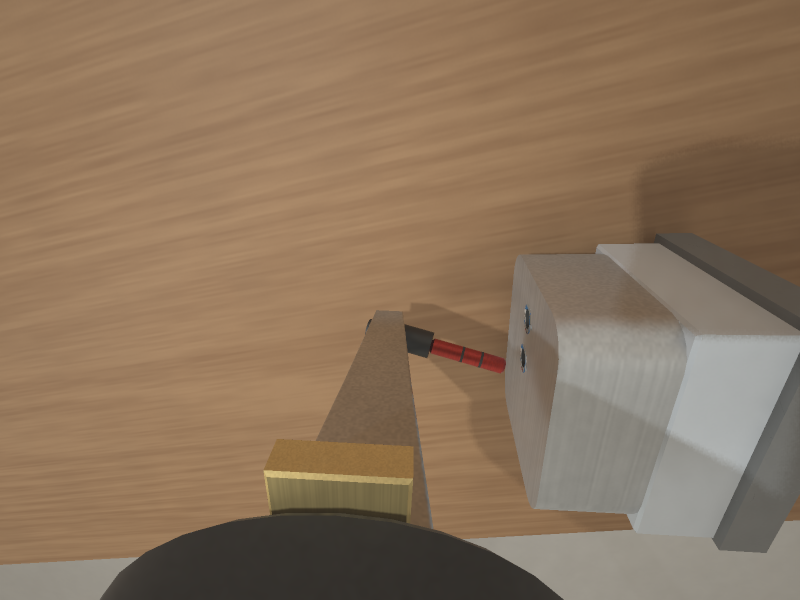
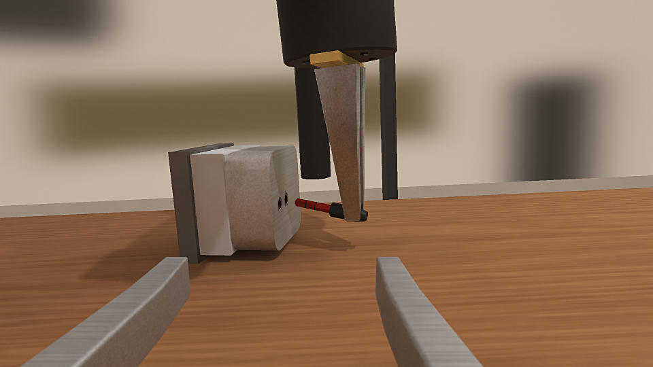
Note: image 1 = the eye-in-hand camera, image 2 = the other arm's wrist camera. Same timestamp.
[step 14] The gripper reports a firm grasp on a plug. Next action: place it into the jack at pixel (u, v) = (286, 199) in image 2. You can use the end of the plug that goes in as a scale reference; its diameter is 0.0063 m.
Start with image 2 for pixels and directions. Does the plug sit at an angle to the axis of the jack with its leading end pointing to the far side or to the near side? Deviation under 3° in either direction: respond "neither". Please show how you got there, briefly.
If it were straight, the plug would be seen about 75° from end-on
It's seen about 65° from end-on
Its rear end leans 75 - 65 = 10° to the near side, so its leading end points to the far side
=> Far side

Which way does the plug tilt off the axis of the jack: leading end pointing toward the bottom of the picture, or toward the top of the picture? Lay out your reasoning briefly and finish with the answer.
Leading end at (296, 202)
50 mm back along its center line: (357, 214)
If it were straight, that would be at (361, 201)
The difference has a component of 12.9 px toward the bottom of the picture
At about 1.36 px/mm, that's 12.9 / 1.36 = 9.5 mm
Its rear end leans asin(9.5 / 50) = 11° that way, so its leading end points toward the top of the picture
=> Up

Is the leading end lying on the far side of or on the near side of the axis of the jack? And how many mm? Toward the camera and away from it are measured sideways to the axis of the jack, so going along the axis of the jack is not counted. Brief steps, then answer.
Image 2: leading end at (296, 202), jack at (286, 199)
Image 1: leading end at (504, 366), jack at (523, 357)
Let g be the gap along the axis, d the offset away from image 2's camera, and s the offset downward in image 2
s ≈ 2.0 mm
In image 2 it looks 7.7 mm out along the axis: 0.96 g + 0.28 d = 7.7
In image 1 it looks 3.5 mm across the axis (down is positive): 0.7 d - 0.72 s = 3.5
Solving: g = 6.0 mm, d = 7.1 mm
=> Far side, 7.1 mm

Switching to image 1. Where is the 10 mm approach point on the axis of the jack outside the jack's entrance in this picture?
(496, 357)

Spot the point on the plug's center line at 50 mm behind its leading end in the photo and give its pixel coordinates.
(383, 331)

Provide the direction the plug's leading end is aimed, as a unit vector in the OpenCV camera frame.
[0.96, 0.26, -0.13]

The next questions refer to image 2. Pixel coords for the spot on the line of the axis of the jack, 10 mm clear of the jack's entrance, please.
(298, 199)

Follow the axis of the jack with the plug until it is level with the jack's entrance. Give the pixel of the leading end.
(288, 202)

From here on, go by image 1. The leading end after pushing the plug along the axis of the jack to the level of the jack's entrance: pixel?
(520, 366)

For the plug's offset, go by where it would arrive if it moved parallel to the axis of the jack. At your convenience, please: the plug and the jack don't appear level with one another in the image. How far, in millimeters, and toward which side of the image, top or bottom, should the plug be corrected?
Toward the top, 3.4 mm

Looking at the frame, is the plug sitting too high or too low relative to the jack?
Too low
